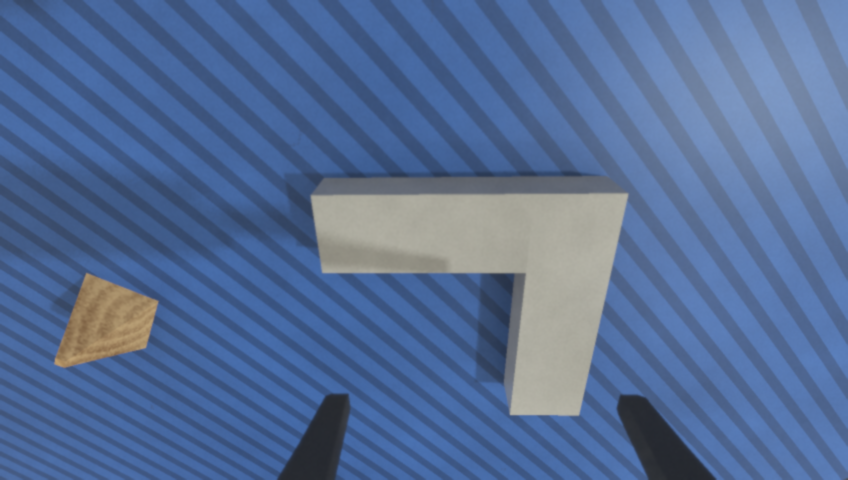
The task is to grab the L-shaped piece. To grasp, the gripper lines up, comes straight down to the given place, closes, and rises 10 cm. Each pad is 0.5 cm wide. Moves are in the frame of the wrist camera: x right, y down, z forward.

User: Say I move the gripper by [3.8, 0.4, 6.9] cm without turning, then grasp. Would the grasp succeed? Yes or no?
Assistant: Yes

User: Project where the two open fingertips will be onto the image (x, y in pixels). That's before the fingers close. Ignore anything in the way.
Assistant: [477, 343] and [632, 343]

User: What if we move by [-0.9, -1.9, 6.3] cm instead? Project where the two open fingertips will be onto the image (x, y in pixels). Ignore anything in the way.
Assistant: [355, 287] and [514, 286]

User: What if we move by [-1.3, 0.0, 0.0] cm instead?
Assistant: [294, 400] and [561, 401]

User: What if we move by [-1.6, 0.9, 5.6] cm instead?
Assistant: [333, 365] and [499, 365]

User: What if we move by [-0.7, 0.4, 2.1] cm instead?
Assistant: [337, 384] and [556, 385]
